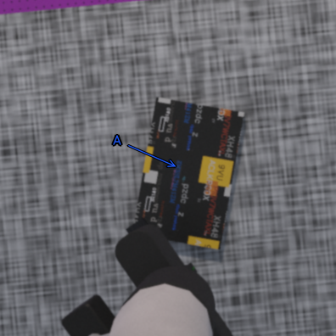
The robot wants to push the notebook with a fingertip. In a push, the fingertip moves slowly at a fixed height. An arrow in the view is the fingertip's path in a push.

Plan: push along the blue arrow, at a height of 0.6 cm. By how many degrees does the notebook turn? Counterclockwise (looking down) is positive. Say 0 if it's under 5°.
0

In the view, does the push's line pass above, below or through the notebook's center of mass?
Through it

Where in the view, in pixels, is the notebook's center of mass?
[188, 173]

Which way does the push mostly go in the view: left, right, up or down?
right

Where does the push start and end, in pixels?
From [128, 145] to [174, 166]
